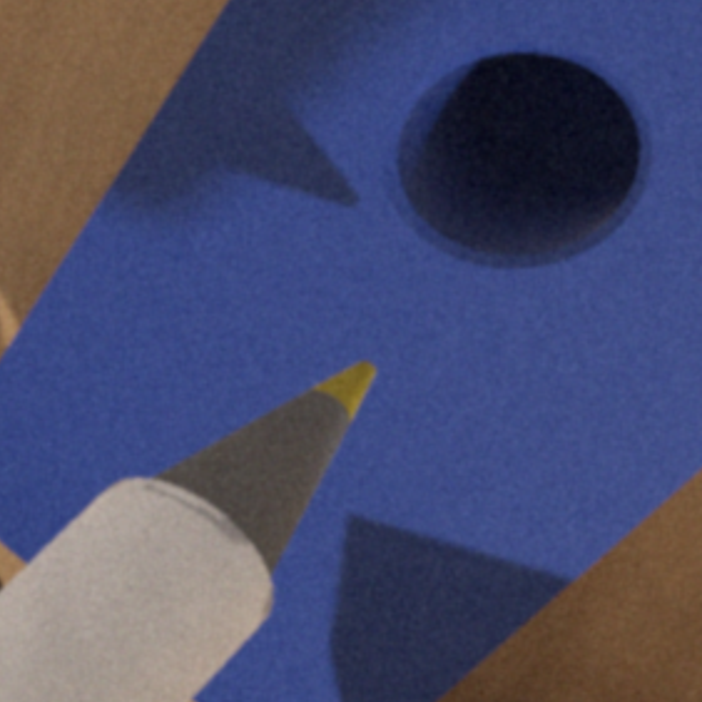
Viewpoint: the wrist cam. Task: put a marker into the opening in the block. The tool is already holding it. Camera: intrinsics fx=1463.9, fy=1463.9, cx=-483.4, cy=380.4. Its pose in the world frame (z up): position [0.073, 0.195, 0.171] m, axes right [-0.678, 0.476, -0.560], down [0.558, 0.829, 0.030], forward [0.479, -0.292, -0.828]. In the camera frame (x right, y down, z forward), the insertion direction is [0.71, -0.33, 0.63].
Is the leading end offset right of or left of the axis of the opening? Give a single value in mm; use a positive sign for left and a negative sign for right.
2.4

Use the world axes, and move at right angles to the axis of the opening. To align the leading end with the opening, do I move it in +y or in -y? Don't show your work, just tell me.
-y

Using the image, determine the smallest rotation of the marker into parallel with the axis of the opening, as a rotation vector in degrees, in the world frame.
[6, -20, 0]

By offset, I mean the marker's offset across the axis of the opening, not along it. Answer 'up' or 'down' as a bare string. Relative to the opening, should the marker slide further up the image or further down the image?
up

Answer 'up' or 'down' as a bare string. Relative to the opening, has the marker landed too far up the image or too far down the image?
down

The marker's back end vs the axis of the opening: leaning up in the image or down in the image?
down

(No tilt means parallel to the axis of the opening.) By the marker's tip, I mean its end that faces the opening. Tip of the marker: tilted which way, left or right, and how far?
8° to the right

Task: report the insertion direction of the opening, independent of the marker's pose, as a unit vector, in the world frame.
[-0.36, -0.12, -0.93]

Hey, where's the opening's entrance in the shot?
(509, 158)

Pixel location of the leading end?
(367, 367)

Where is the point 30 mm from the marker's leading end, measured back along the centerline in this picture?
(106, 630)

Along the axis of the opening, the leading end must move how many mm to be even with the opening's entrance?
11.6 mm

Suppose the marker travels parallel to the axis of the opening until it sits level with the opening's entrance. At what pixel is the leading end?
(419, 318)

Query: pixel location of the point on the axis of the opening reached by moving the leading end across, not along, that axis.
(459, 199)
